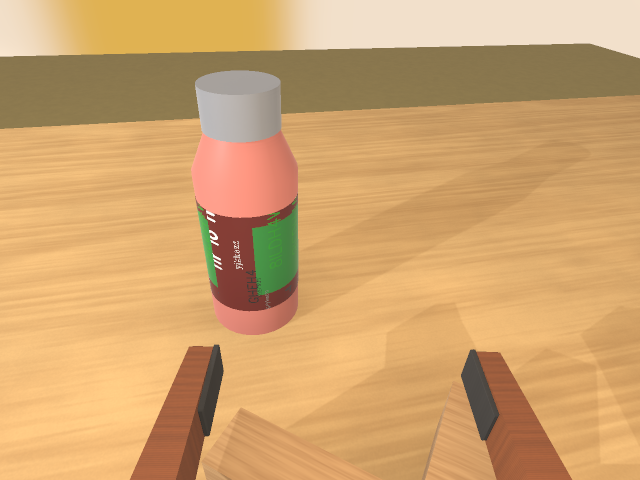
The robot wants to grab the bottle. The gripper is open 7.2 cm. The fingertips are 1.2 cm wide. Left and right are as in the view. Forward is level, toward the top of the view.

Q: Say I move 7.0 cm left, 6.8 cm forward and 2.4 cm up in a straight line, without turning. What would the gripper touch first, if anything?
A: The bottle
